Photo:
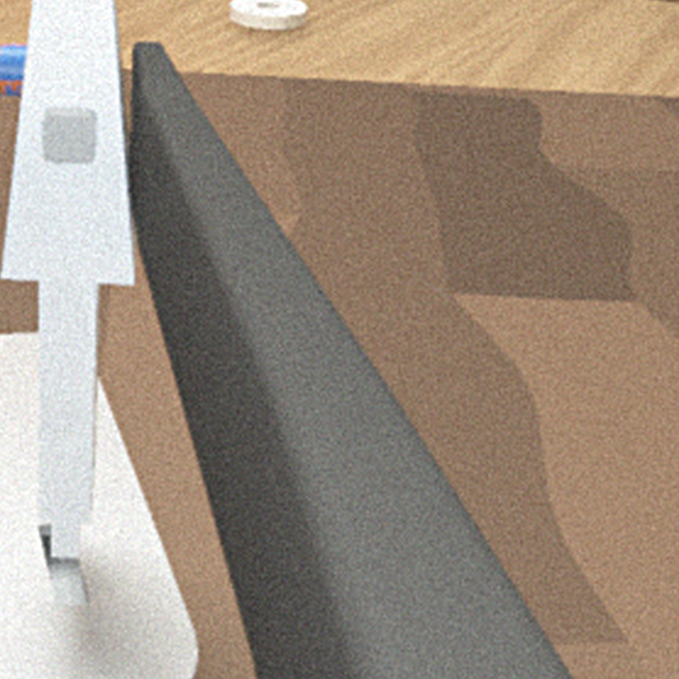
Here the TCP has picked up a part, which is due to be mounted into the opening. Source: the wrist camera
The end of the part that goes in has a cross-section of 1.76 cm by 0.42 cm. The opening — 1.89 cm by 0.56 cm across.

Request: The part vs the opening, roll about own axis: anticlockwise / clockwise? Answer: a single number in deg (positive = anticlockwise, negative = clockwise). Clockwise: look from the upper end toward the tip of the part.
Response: -14.4
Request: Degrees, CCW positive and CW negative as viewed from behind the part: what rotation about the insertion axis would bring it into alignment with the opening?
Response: 14.4°
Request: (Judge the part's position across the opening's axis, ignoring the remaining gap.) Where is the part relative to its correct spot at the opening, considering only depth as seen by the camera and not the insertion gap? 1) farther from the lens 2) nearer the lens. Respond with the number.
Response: 2
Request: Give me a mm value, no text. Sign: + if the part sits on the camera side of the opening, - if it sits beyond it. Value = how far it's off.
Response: 3
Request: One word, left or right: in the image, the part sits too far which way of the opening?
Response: right
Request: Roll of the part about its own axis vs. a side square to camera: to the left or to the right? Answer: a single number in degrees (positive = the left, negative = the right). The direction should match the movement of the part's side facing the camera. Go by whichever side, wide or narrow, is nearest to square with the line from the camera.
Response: 2.9
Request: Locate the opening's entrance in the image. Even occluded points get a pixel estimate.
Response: x=62, y=562
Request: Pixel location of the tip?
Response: x=68, y=520
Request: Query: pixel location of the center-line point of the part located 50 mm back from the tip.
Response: x=71, y=238
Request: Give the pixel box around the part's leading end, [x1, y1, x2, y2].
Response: [51, 484, 83, 558]
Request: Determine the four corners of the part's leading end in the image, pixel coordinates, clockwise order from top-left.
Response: x=59, y=484, x=83, y=486, x=77, y=558, x=51, y=557
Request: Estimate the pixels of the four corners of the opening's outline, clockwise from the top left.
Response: x=36, y=524, x=68, y=521, x=91, y=603, x=56, y=607
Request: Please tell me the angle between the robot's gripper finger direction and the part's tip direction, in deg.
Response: 90.0°
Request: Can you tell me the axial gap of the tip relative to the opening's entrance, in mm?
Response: 11 mm
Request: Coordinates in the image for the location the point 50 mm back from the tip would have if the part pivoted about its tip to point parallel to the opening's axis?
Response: x=71, y=238
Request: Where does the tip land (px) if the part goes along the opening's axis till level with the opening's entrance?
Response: x=67, y=575
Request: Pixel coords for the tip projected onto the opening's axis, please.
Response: x=63, y=507
